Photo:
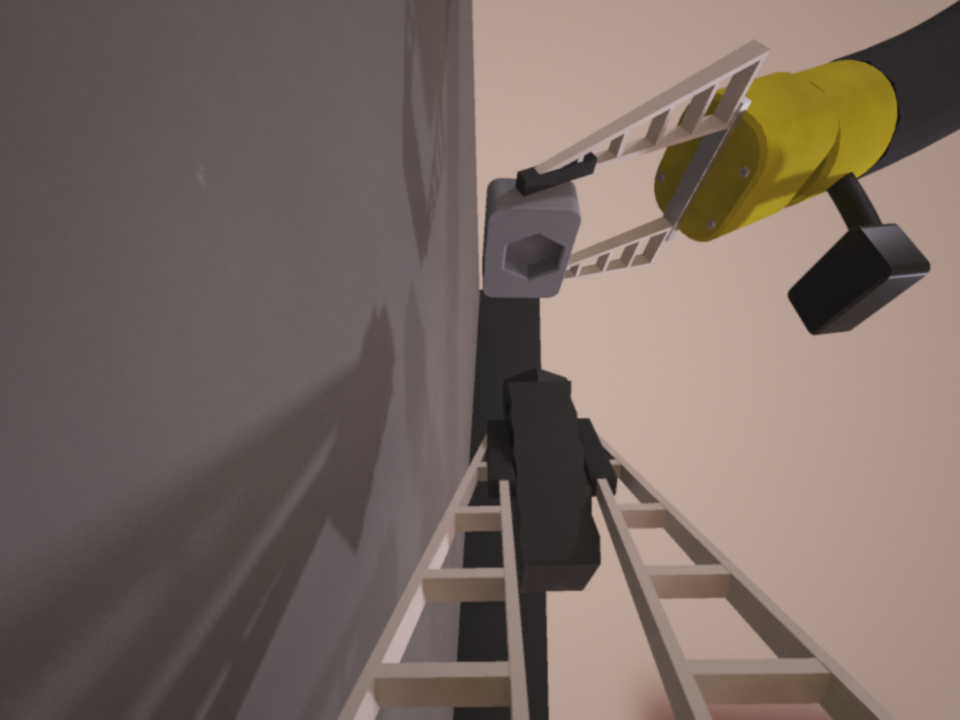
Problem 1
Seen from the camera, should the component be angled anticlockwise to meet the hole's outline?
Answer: No
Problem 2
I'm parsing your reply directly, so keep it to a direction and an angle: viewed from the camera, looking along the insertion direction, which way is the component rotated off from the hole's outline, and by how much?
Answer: counterclockwise 4°
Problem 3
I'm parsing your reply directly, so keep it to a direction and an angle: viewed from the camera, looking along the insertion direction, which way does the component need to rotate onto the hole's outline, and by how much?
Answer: clockwise 4°
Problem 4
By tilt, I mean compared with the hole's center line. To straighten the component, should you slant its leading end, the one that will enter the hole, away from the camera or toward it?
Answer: toward
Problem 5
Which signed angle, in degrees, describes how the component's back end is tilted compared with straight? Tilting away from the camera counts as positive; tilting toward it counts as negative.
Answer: -9°
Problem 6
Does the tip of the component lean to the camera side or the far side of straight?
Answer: It leans to the far side, by 9°.
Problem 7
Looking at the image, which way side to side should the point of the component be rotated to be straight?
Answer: Right
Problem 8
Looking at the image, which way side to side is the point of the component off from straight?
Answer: Left
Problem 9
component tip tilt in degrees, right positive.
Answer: -2
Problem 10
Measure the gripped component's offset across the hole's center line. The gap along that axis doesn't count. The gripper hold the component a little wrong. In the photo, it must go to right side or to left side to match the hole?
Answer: Right side
